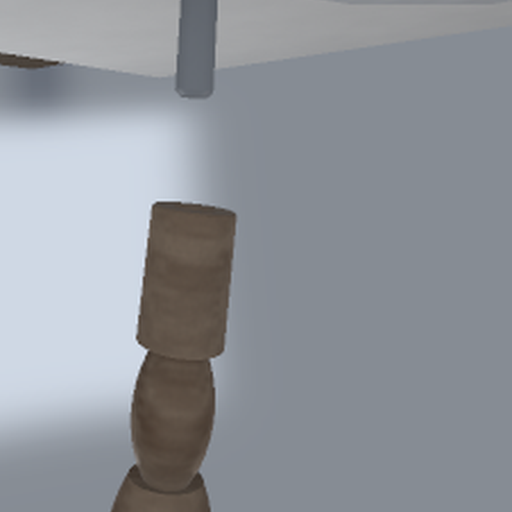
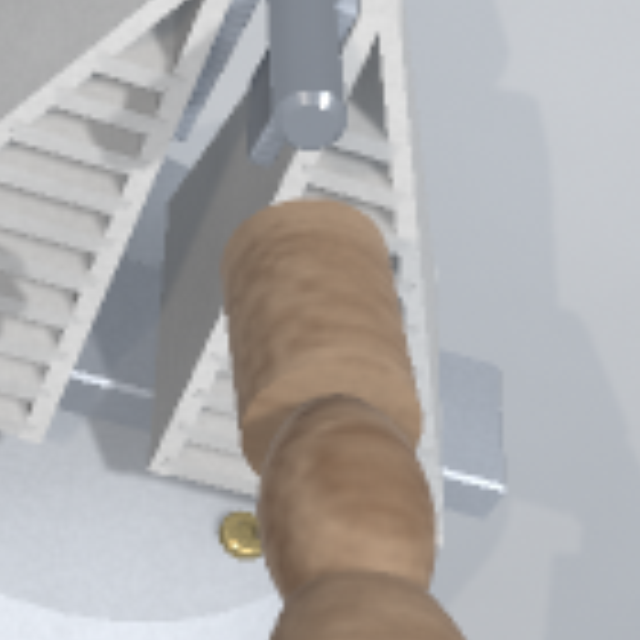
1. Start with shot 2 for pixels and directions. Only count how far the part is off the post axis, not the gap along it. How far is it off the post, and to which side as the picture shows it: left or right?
1 mm to the left
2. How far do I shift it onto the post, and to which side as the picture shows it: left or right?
1 mm to the right
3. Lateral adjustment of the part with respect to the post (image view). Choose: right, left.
Right
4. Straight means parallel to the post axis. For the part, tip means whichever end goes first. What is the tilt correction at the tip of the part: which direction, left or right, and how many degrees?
Right, 3°
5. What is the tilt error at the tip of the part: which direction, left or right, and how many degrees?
Left, 3°
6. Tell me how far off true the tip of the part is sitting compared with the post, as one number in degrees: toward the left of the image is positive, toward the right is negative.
3°
